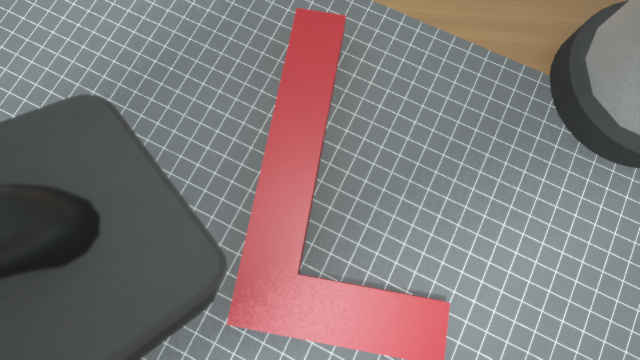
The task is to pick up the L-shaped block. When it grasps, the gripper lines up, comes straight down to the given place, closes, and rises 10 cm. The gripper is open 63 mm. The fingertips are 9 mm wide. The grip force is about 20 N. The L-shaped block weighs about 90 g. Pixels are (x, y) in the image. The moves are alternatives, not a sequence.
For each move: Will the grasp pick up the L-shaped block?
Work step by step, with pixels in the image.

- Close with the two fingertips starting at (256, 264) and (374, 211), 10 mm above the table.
Way in: a finger hits the L-shaped block at (250, 275).
Answer: No

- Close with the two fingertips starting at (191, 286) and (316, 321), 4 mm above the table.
Way in: a finger hits the L-shaped block at (325, 318).
Answer: No

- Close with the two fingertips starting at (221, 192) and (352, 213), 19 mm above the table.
Way in: clear.
Between the pads: nothing. They close 4 mm short of it.
Answer: No
